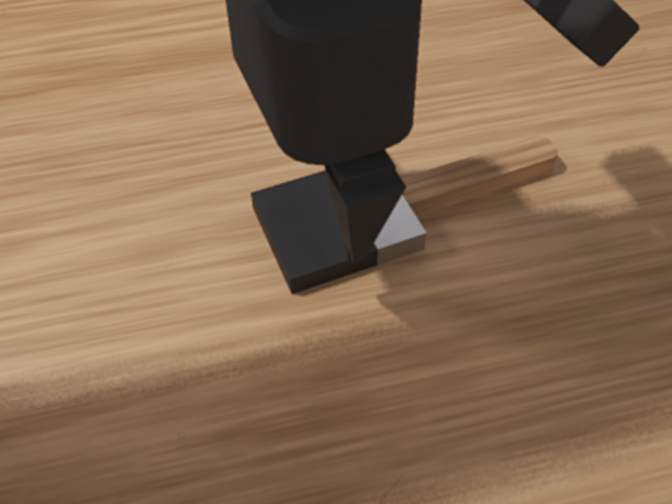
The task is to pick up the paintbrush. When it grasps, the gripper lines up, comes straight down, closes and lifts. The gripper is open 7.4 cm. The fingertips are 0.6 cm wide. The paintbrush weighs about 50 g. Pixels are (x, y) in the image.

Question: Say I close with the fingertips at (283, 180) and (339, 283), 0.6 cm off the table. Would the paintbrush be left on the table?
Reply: No.
